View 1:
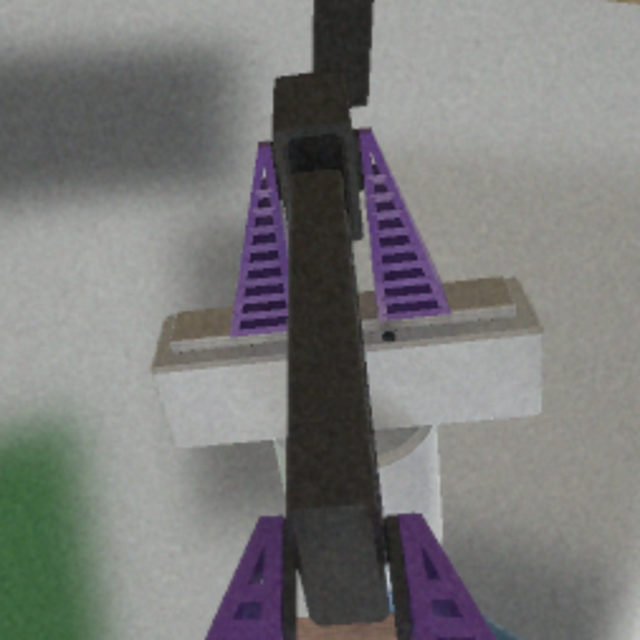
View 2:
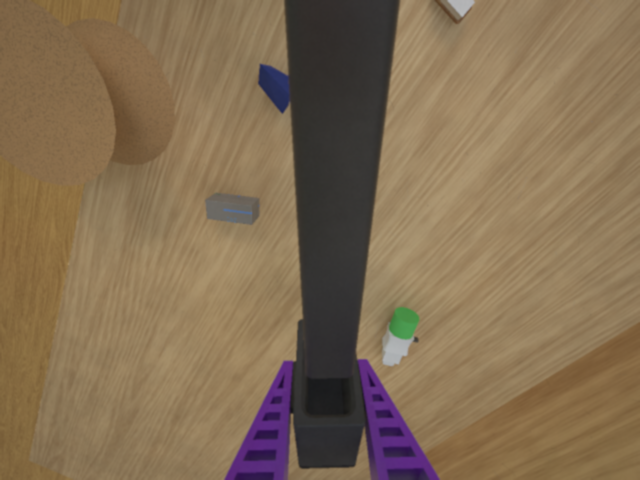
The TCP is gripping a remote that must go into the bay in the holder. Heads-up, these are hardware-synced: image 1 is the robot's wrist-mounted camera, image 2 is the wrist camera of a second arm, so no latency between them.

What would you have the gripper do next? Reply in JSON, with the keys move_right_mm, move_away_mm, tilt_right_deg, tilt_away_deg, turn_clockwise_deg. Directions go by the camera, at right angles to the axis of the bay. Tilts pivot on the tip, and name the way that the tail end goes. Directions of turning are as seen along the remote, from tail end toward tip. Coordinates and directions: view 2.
{"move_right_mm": 0.0, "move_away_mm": -0.6, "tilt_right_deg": 0, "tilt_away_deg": 0, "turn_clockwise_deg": 0}

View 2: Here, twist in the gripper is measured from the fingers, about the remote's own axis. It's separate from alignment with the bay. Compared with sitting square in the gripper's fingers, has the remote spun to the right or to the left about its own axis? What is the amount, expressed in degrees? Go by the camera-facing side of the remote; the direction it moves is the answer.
Right, 6°
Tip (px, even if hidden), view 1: (321, 220)
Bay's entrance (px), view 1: (319, 188)
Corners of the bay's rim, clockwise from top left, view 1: (285, 141), (339, 134), (351, 232), (301, 238)
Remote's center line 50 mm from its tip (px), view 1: (328, 334)
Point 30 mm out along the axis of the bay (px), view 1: (323, 243)
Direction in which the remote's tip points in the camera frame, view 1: [0.02, -0.57, 0.82]
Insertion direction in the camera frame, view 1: [0.01, -0.58, 0.82]
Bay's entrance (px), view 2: (326, 363)
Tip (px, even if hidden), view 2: (327, 332)
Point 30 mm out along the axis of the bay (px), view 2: (328, 313)
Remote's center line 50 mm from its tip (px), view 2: (330, 207)
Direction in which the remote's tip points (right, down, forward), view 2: [0.00, 0.80, 0.60]
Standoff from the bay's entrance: 19.0 mm
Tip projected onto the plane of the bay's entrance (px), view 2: (326, 362)
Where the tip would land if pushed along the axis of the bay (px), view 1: (319, 187)
